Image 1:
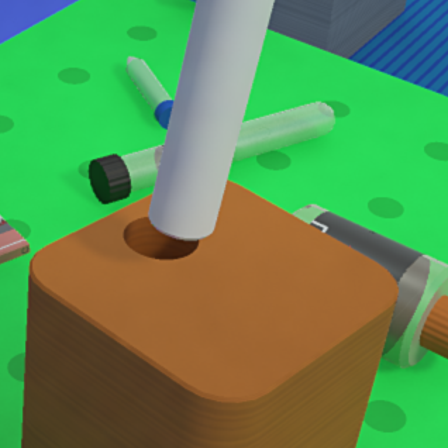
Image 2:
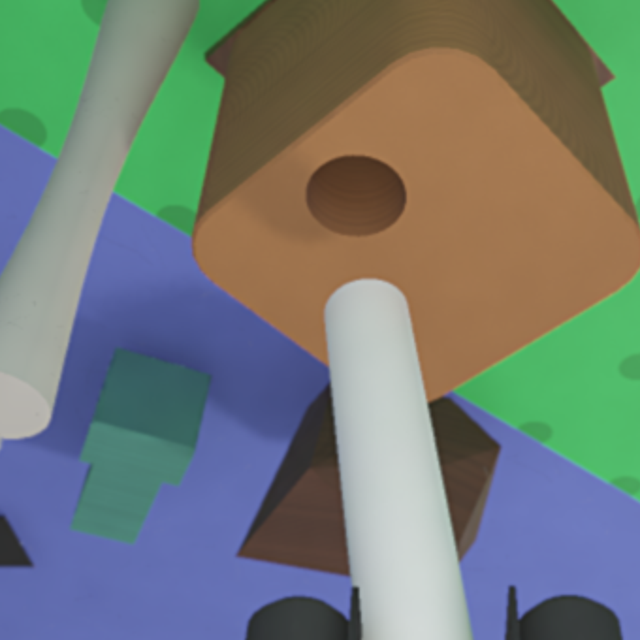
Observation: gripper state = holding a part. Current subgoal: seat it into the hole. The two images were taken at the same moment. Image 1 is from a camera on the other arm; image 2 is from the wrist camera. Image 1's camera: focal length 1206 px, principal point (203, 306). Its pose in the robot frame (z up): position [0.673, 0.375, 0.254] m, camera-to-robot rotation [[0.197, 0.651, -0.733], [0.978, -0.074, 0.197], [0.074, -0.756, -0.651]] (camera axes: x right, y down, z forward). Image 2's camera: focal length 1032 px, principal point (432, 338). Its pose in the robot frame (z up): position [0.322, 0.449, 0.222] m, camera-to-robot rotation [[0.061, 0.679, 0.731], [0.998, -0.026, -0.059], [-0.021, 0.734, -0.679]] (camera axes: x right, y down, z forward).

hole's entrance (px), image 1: (161, 237)
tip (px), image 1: (180, 224)
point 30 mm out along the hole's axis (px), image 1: (174, 130)
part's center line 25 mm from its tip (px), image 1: (204, 126)
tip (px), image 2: (365, 309)
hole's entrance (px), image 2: (356, 197)
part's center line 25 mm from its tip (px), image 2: (379, 402)
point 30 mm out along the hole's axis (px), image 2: (352, 306)
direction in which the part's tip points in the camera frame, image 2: [-0.14, -0.65, 0.75]
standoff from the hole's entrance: 14 mm
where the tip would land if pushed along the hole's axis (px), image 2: (366, 259)
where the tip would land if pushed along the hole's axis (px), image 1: (173, 274)
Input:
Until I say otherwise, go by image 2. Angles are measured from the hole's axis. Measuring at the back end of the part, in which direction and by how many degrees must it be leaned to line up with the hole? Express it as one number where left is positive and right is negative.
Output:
+6°
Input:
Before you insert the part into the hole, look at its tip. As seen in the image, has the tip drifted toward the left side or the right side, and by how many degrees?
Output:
The left side, 6 degrees
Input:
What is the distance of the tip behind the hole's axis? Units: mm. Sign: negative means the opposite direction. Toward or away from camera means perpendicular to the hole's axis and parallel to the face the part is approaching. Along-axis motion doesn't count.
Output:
+15
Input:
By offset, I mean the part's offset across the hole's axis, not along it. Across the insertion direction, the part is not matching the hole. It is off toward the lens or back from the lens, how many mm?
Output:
Back from the lens, 15 mm.
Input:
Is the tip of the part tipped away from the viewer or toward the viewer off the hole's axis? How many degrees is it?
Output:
4 deg away
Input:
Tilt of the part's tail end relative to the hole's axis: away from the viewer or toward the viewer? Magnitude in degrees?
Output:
4 deg toward
